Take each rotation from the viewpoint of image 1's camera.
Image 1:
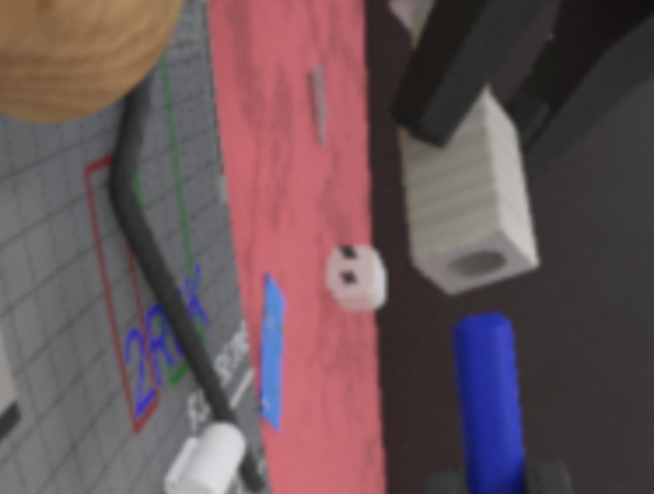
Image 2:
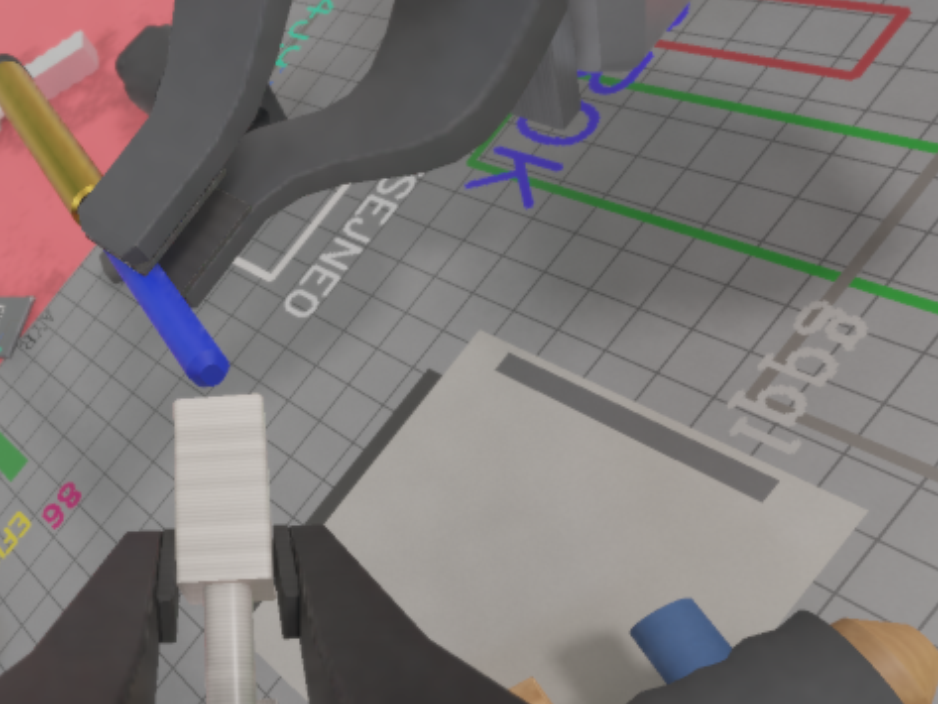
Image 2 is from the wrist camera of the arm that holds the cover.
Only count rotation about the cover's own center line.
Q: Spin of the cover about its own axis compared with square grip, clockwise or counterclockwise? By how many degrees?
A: Clockwise, 4 degrees
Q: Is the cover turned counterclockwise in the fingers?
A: No
